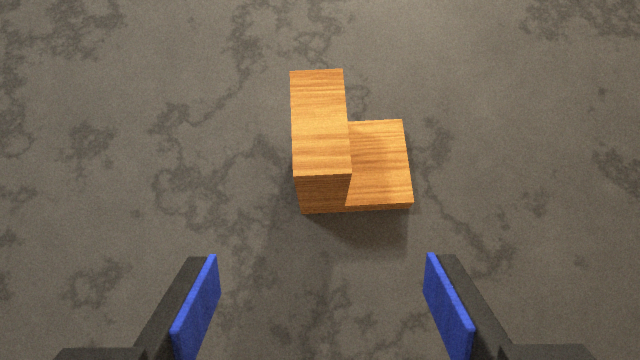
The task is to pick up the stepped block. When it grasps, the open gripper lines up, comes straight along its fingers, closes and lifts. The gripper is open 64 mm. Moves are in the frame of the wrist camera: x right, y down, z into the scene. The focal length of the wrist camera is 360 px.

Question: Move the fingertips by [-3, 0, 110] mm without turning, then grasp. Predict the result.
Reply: The fingers miss it, and close on air.

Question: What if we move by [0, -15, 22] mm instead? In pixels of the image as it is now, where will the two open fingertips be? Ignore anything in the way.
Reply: [235, 218] and [407, 216]

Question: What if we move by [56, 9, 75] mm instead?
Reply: [367, 253] and [490, 252]

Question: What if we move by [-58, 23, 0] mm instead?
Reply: [34, 347] and [238, 345]

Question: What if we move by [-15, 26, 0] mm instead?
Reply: [172, 358] and [377, 356]

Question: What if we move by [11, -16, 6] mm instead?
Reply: [256, 221] and [450, 219]

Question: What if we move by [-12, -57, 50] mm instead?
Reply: [224, 119] and [365, 118]

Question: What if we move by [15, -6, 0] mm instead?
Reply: [267, 253] and [472, 252]

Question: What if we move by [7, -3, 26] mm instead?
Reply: [255, 247] and [421, 245]
